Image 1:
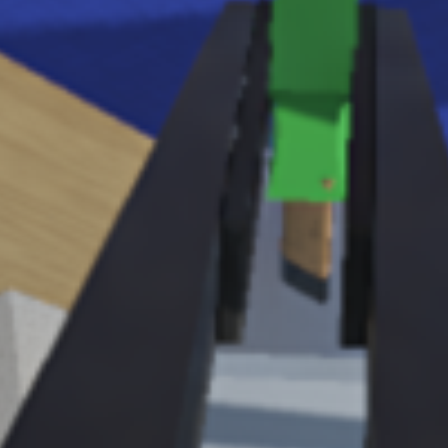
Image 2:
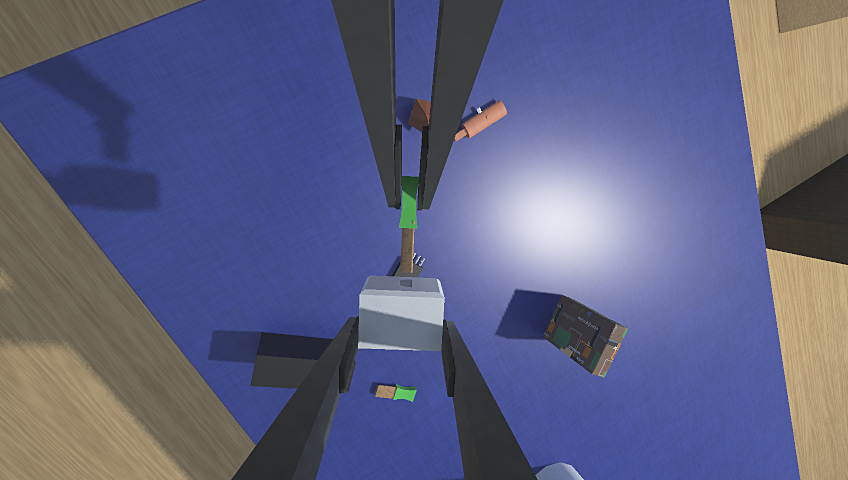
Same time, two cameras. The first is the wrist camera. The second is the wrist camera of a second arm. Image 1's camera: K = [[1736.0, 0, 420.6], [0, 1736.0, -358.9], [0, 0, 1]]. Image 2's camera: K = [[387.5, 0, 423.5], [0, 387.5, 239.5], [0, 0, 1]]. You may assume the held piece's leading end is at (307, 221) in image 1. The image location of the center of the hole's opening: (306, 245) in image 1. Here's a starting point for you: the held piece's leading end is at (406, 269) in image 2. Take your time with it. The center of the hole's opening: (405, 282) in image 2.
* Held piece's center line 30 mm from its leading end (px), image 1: (312, 77)
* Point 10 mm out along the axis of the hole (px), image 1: (308, 203)
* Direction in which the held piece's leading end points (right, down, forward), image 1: [-0.06, 0.69, 0.72]
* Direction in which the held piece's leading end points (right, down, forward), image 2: [-0.05, 0.99, 0.16]
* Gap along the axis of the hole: 6 mm
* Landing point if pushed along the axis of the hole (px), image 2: (405, 282)
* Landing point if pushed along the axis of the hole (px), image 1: (306, 246)

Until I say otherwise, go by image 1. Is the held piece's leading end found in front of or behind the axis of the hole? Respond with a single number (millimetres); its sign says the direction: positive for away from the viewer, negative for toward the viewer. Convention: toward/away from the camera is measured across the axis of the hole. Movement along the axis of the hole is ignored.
0

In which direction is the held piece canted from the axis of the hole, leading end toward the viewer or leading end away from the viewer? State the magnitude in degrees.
0°
